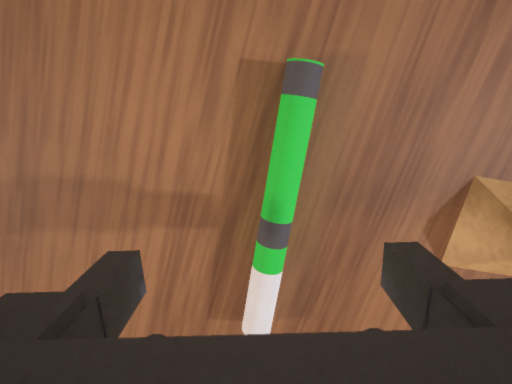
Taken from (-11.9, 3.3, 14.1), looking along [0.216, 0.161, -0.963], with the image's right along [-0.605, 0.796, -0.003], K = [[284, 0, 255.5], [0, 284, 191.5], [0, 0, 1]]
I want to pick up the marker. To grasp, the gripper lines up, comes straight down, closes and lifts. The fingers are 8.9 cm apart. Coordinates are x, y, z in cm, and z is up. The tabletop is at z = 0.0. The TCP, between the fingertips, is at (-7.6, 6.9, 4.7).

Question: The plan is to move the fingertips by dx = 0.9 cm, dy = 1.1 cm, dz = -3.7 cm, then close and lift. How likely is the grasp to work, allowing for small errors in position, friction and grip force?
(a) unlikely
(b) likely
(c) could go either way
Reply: c

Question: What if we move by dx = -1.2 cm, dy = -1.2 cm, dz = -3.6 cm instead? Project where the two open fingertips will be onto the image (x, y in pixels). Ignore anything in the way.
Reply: (164, 198) and (349, 192)

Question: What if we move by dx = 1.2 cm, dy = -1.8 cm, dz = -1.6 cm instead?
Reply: (106, 248) and (314, 242)

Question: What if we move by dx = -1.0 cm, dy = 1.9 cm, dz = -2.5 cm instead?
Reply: (210, 250) and (404, 244)

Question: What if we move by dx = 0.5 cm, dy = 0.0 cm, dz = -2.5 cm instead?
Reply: (158, 249) and (350, 243)
